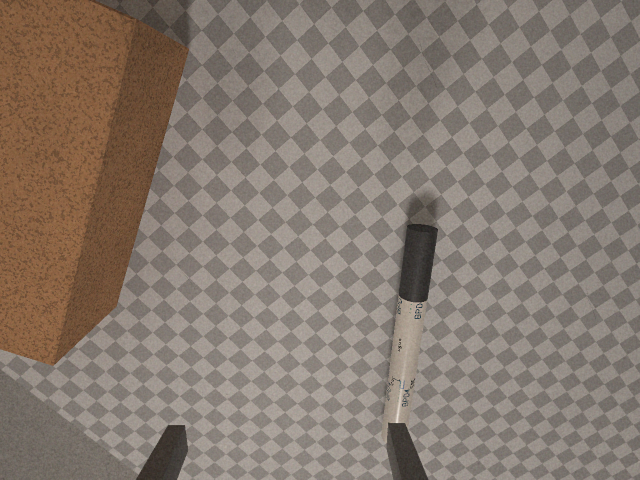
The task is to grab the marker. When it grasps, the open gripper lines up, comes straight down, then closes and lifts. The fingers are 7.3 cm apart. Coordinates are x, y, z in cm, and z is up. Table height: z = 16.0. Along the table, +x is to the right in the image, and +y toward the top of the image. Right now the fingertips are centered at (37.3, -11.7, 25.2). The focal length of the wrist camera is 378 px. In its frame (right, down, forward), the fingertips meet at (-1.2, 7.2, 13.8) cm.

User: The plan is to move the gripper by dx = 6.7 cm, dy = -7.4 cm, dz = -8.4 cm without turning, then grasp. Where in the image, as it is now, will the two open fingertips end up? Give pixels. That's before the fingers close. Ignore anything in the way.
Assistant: (347, 423) and (461, 422)

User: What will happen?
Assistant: It's held firmly, and lifts cleanly.

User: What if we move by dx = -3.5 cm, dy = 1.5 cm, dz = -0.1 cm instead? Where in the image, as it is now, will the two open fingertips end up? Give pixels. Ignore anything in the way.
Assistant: (83, 403) and (290, 401)
